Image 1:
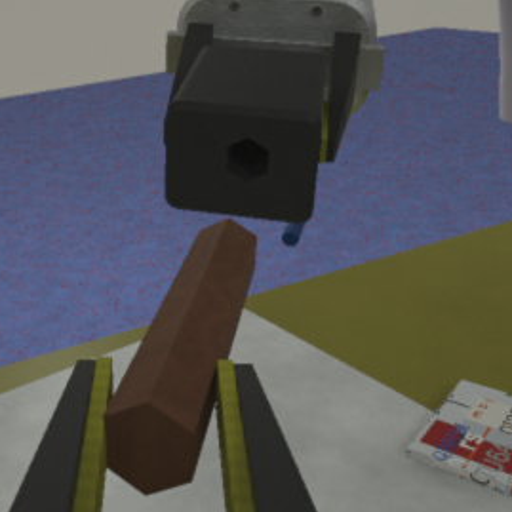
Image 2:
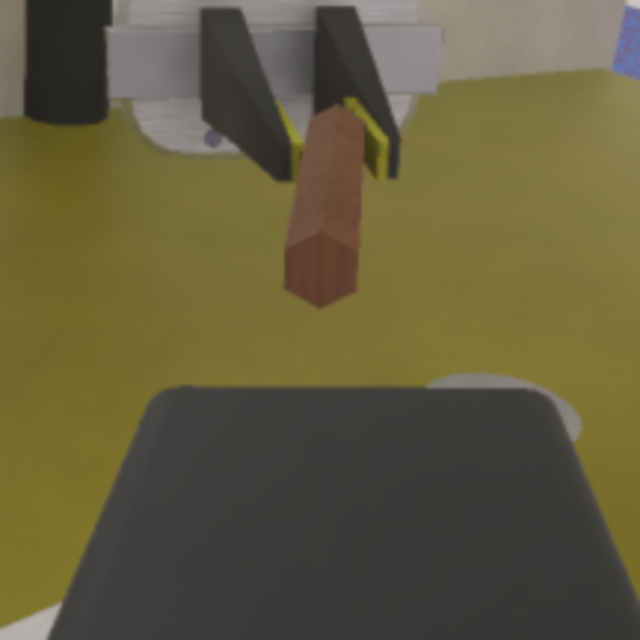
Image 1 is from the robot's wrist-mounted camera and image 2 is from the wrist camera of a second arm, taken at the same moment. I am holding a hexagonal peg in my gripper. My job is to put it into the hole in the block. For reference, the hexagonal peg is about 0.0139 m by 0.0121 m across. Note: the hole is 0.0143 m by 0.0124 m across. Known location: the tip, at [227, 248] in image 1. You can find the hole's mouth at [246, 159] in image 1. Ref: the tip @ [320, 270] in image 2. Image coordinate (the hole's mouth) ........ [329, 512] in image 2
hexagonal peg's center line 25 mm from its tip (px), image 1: [207, 298]
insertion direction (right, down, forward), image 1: [0.26, -0.38, 0.89]
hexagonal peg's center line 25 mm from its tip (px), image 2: [327, 214]
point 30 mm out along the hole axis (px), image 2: [333, 412]
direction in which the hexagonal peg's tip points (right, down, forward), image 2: [-0.08, 0.46, -0.88]
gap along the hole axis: 67.7 mm
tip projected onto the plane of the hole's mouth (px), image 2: [305, 434]
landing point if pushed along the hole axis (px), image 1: [258, 131]

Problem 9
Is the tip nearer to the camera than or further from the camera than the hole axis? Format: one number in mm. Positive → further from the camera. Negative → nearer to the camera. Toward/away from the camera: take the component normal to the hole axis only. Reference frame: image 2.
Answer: -9.3

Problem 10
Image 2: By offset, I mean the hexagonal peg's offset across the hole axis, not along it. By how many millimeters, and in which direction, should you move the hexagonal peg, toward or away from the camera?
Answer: 9.3 mm away from the camera

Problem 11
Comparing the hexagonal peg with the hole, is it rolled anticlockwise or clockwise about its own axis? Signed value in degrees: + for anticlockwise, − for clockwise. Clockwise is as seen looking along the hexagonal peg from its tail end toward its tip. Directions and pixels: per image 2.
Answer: 2

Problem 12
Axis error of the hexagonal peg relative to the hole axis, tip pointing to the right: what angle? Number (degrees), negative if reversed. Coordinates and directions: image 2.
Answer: -1

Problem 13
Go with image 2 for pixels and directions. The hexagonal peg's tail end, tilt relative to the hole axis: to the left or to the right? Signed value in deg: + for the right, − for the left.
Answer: 1

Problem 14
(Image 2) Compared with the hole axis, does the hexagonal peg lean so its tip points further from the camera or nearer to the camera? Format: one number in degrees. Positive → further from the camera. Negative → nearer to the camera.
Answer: 9

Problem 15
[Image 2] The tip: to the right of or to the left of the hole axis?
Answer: left

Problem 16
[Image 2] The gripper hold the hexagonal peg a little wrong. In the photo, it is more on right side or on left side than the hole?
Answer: Left side

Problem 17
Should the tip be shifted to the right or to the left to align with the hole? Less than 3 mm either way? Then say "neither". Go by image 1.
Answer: neither
